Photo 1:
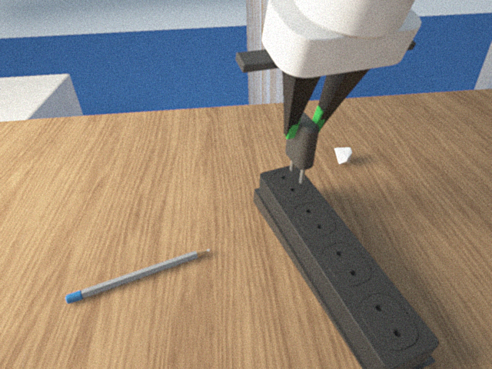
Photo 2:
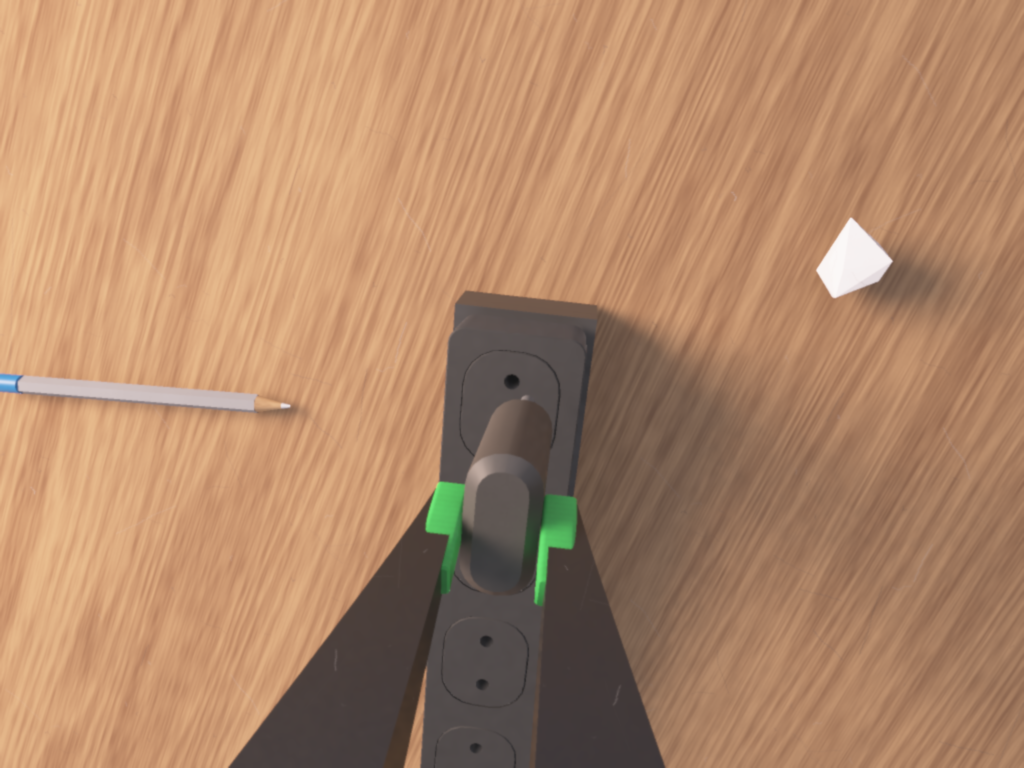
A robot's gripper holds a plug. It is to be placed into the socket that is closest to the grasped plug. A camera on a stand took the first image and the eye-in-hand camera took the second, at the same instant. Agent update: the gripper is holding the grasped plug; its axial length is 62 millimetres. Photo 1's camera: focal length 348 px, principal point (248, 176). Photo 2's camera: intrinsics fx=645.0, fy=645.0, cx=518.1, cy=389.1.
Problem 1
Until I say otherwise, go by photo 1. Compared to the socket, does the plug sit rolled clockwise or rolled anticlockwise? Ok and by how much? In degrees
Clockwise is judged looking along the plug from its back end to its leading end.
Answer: 0 degrees
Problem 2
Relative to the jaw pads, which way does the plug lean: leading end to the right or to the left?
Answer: right
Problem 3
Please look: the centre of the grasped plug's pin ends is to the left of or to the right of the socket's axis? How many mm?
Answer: right, 6.6 mm
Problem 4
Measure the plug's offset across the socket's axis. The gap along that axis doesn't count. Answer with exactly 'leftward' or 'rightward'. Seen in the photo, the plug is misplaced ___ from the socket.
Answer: rightward
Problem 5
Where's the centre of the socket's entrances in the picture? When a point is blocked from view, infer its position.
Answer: (288, 183)
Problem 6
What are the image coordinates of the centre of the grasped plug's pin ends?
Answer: (296, 176)
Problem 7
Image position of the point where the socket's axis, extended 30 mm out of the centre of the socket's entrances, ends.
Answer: (291, 158)
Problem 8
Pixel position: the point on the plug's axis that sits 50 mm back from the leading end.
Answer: (302, 131)
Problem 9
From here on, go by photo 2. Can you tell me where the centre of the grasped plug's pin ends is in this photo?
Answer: (524, 431)
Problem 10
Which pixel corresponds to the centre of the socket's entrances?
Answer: (509, 410)
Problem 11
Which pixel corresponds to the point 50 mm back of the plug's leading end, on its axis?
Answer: (505, 507)
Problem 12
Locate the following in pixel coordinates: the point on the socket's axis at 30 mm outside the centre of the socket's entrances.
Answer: (496, 445)
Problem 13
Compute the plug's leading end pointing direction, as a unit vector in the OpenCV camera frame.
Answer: [0.10, -0.29, 0.95]
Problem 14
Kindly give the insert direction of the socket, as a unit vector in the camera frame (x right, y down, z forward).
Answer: [0.10, -0.29, 0.95]
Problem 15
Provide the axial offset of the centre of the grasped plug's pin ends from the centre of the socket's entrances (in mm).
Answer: 9.6 mm
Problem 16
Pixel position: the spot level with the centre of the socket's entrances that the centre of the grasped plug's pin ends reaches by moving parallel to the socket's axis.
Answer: (527, 420)
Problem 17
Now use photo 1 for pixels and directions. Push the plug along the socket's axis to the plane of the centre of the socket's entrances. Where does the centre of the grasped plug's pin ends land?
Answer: (295, 183)
